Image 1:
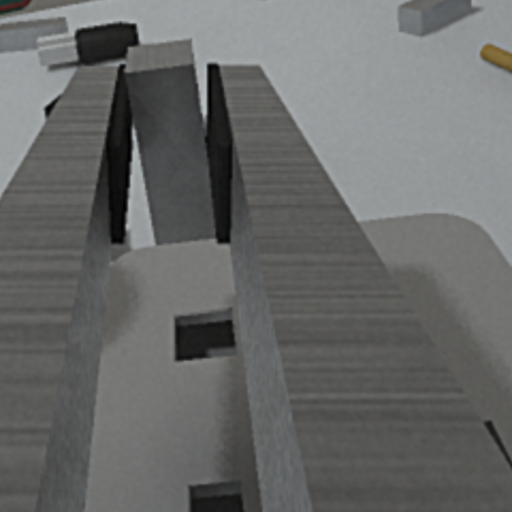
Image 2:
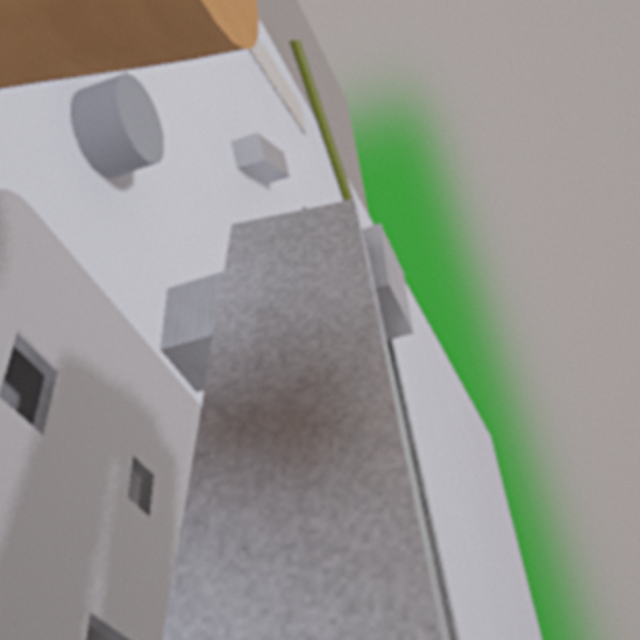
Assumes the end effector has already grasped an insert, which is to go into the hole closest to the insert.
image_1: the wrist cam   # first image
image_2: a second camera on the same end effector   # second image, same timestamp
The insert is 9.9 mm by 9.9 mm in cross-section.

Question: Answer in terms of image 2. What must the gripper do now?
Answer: It's lined up and straight, so slide it straight in.
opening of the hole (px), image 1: [204, 333]
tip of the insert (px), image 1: [186, 222]
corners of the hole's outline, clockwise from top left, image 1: [174, 315], [231, 308], [236, 353], [175, 360]
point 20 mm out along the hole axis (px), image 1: [188, 235]
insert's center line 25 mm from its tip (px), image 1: [163, 81]
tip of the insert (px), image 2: [181, 340]
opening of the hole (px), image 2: [32, 382]
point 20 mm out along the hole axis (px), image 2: [164, 345]
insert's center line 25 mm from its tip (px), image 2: [363, 287]
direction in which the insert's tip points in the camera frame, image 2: [-0.93, 0.30, 0.20]
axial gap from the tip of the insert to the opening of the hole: 22.5 mm
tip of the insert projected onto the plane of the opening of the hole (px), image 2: [32, 382]
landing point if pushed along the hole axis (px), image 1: [204, 333]
